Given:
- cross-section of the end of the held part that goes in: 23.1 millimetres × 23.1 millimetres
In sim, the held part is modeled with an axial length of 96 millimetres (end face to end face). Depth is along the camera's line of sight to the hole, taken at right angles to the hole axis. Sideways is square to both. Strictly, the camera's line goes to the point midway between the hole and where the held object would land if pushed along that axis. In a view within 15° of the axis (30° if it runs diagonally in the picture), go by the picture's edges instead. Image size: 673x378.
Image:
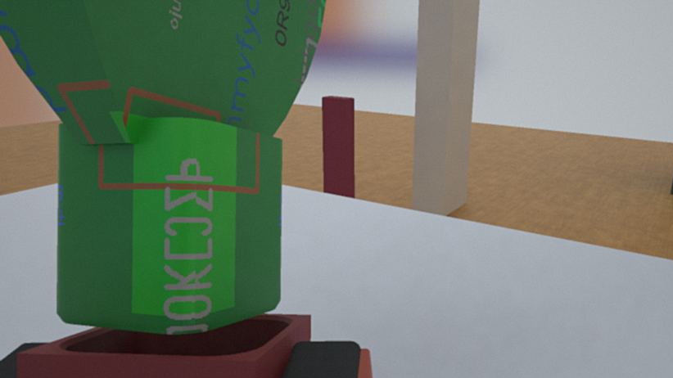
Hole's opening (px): [189, 330]
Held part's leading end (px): [177, 313]
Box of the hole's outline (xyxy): [44, 312, 296, 356]
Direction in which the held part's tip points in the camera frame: [-0.01, 1.00, 0.00]
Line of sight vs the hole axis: 78.3°
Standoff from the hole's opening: 2.8 mm
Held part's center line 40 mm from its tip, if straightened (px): [180, 28]
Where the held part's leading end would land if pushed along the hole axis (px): [177, 333]
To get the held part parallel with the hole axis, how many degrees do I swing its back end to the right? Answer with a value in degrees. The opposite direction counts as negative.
0.0
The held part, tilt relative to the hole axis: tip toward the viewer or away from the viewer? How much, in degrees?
0.0°
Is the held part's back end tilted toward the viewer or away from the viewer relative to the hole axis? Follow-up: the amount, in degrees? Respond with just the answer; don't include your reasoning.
0.0°
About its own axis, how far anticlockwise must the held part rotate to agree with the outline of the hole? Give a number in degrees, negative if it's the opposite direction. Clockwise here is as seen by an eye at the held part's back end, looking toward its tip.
14.5
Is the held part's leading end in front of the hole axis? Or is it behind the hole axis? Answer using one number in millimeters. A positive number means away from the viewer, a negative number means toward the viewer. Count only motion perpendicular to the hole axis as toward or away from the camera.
-1.2
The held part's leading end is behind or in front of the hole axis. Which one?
In front
